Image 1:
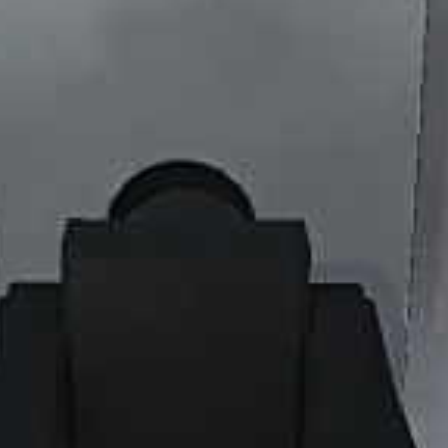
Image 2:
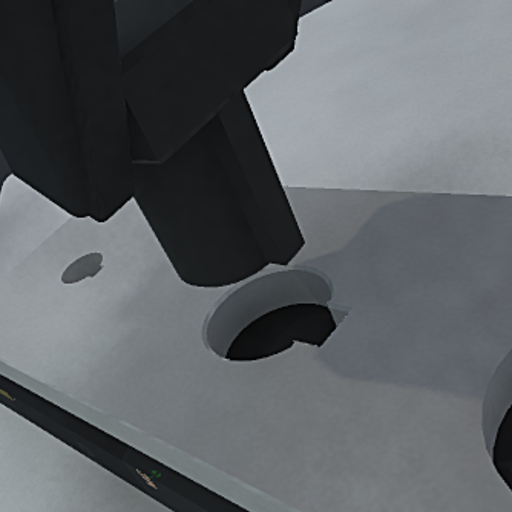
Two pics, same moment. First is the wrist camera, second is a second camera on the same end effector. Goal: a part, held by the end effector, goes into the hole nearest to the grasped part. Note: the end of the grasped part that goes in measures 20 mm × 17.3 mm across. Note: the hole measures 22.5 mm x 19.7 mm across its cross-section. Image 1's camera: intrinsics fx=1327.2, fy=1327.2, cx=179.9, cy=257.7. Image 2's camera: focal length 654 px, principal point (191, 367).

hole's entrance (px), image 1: (181, 234)
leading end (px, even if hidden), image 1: (185, 254)
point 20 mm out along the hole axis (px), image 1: (180, 290)
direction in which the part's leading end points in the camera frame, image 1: [0.01, -0.34, 0.94]
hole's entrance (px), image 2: (265, 310)
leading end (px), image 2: (235, 252)
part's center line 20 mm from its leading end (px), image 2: (172, 123)
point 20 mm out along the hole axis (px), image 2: (210, 197)
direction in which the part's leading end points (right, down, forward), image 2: [0.42, 0.68, 0.60]
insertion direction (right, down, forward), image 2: [0.43, 0.68, 0.60]
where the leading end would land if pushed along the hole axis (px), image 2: (262, 306)
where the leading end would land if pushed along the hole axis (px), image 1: (185, 227)
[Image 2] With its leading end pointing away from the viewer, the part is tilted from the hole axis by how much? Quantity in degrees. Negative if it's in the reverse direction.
0.1
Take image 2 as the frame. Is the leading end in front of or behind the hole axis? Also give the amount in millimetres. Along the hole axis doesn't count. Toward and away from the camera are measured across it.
1 mm behind
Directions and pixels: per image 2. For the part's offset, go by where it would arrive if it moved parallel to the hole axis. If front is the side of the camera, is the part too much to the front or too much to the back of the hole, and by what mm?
Too much to the back, 1 mm.
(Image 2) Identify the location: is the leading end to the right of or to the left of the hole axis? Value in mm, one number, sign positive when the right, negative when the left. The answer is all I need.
0
